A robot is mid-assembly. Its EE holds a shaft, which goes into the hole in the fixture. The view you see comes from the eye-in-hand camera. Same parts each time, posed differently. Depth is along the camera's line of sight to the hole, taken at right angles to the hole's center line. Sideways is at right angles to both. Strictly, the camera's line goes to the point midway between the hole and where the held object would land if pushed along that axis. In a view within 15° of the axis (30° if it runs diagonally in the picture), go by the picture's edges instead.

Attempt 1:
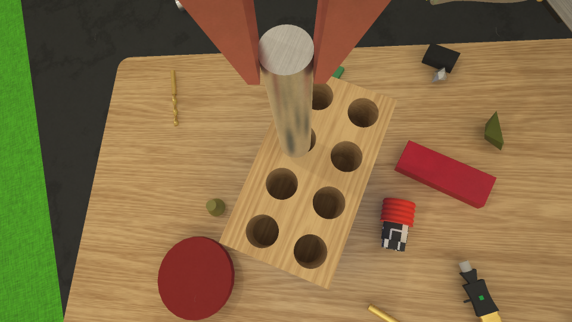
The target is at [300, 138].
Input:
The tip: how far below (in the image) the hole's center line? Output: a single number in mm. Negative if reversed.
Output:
6.2

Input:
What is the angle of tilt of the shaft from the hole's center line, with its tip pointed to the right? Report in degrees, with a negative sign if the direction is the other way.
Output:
3

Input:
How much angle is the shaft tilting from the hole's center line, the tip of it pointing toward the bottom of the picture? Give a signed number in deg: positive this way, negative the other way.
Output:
3

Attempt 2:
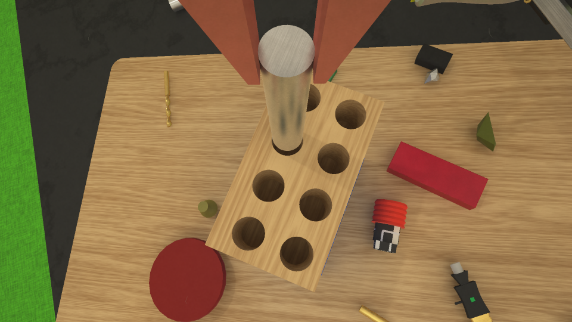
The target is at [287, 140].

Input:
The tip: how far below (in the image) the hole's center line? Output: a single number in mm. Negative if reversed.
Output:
0.0

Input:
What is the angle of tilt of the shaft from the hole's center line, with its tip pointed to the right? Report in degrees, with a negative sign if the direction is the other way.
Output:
0

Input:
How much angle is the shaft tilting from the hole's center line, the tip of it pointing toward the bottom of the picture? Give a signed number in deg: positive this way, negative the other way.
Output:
0

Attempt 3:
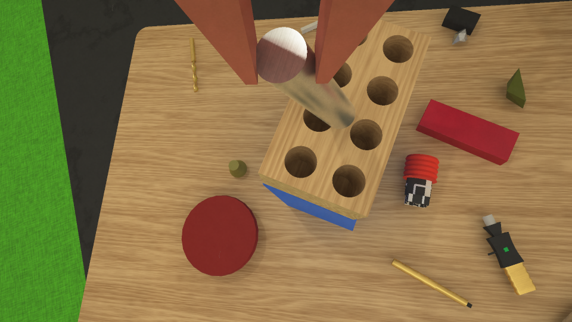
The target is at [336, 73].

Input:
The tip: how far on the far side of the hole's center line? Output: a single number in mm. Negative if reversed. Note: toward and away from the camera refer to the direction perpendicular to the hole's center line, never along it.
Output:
-31.1

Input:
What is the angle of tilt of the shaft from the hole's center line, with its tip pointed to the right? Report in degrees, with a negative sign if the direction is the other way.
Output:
15

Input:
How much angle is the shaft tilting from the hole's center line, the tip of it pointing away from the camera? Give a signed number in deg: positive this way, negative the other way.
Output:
14

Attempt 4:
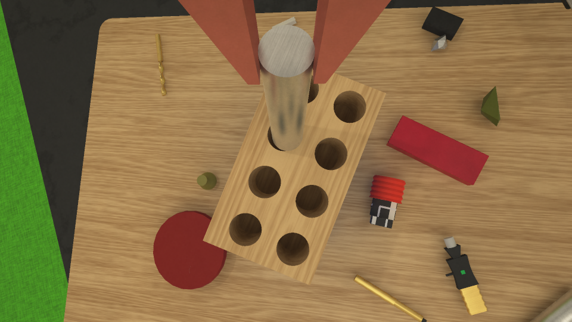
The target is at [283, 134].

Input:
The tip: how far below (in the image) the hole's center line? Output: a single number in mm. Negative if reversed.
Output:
1.1

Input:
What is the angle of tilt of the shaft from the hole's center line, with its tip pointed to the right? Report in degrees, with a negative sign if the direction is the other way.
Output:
0

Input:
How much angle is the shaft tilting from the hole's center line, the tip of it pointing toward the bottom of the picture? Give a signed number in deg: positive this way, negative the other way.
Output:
10
